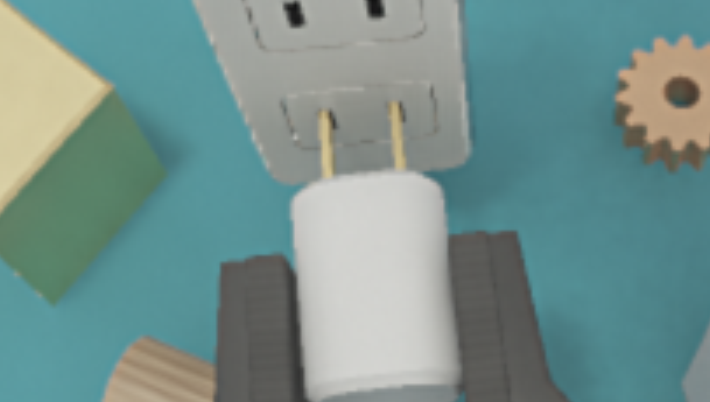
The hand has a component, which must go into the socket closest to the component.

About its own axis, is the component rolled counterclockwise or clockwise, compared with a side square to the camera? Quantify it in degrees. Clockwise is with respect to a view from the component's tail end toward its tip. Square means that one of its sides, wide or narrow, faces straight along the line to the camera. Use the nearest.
Counterclockwise, 6°
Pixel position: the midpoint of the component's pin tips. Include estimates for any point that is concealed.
(360, 113)
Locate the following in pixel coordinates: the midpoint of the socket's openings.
(361, 116)
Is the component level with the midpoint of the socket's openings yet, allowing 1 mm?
Yes
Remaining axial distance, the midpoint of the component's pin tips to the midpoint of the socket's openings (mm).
0.2 mm
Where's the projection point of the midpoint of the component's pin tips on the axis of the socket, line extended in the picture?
(361, 117)
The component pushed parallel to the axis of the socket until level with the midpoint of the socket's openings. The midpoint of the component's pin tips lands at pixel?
(360, 111)
